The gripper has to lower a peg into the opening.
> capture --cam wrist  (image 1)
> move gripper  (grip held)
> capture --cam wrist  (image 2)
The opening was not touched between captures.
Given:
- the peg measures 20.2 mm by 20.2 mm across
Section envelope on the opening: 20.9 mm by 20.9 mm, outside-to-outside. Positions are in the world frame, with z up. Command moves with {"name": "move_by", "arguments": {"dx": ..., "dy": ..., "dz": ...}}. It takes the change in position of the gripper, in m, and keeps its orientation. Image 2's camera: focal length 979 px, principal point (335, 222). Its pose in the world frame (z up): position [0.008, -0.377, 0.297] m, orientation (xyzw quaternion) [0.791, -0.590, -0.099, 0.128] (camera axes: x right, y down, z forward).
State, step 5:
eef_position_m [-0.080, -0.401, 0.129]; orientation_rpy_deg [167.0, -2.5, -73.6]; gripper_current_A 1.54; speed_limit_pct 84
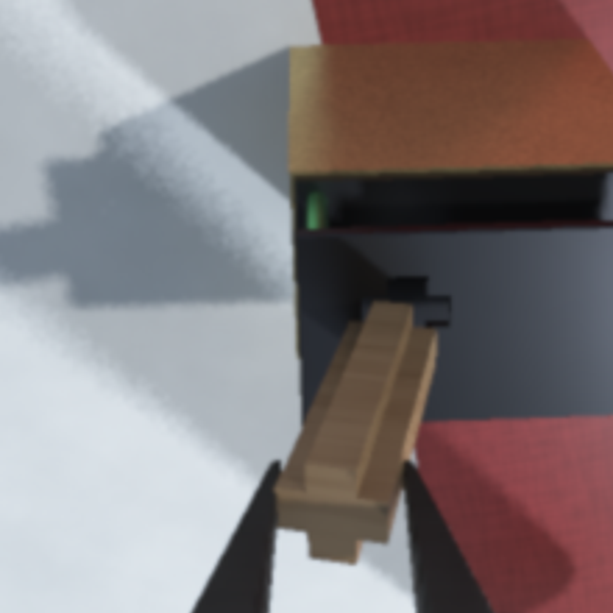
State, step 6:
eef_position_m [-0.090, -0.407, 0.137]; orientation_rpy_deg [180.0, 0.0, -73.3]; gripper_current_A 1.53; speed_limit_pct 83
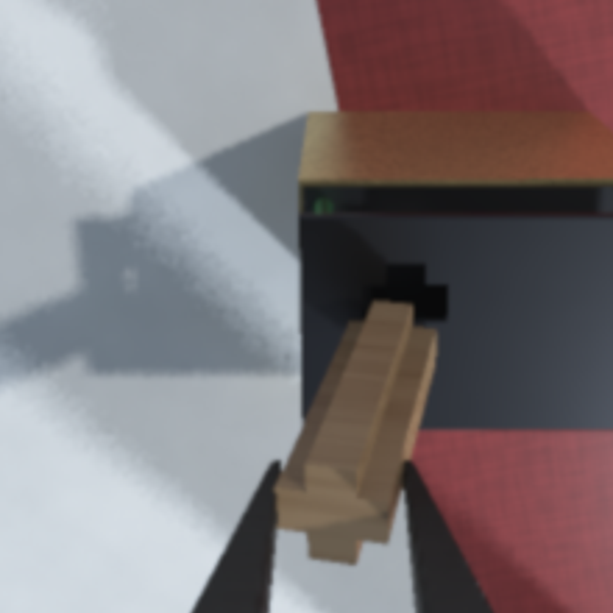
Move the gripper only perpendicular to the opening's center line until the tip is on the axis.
{"name": "move_by", "arguments": {"dx": 0.006, "dy": -0.002, "dz": 0.000}}

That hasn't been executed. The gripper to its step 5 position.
{"name": "move_by", "arguments": {"dx": 0.010, "dy": 0.006, "dz": -0.008}}
